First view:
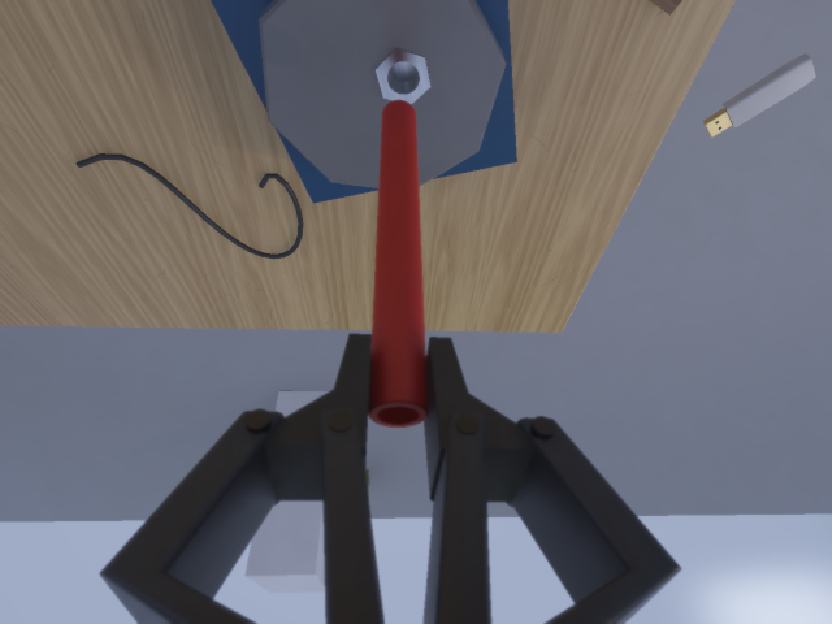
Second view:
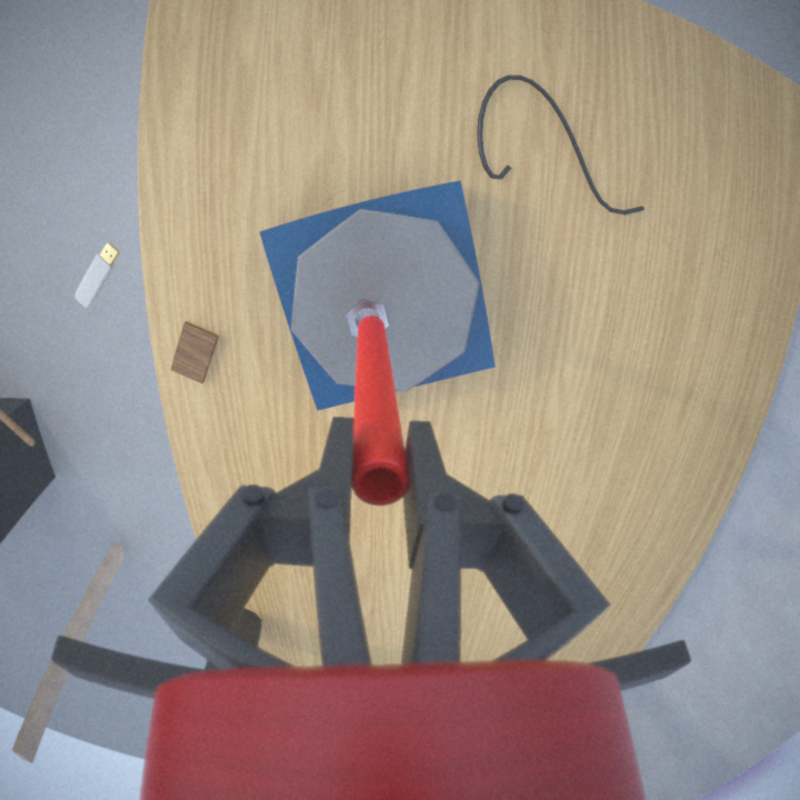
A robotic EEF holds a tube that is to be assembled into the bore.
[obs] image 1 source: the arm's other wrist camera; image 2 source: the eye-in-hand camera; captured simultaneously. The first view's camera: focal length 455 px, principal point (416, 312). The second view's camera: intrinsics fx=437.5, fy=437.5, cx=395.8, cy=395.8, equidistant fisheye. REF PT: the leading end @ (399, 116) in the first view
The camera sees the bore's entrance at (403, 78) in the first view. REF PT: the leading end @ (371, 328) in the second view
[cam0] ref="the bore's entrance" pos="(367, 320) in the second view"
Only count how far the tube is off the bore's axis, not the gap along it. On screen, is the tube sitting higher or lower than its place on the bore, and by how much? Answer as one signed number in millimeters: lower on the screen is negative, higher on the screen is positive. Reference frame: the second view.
+2.6 mm
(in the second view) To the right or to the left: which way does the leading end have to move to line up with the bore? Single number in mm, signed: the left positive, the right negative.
+2.0
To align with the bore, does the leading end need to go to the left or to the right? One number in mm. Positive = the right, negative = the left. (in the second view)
-2.0
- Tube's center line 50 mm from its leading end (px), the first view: (398, 192)
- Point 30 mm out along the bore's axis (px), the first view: (403, 113)
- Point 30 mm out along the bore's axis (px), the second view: (367, 335)
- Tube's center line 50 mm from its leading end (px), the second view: (373, 362)
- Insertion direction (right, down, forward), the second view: [-0.07, -0.42, 0.90]
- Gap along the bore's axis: 27.4 mm
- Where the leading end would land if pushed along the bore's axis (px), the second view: (370, 315)
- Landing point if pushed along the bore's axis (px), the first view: (399, 84)
